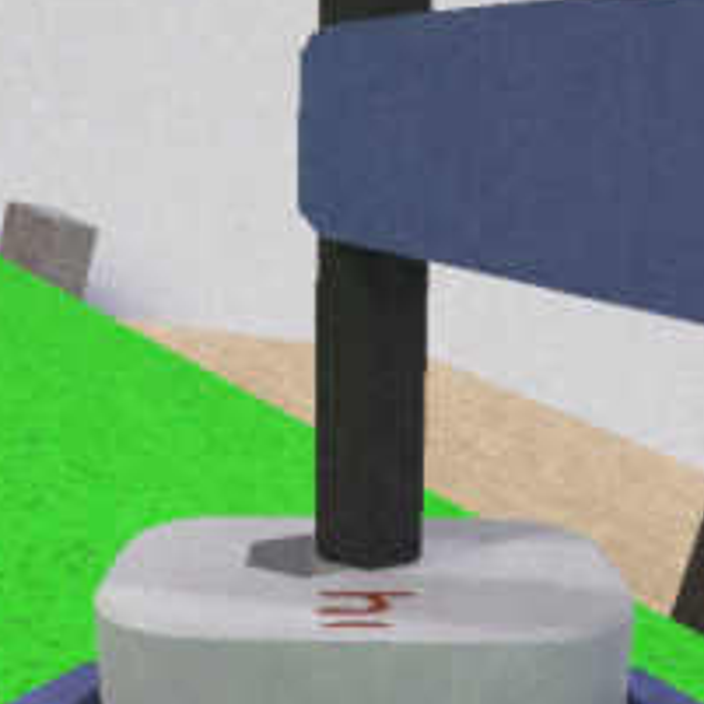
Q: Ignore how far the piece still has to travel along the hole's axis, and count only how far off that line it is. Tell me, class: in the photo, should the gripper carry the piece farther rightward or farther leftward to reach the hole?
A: It should carry it farther leftward.
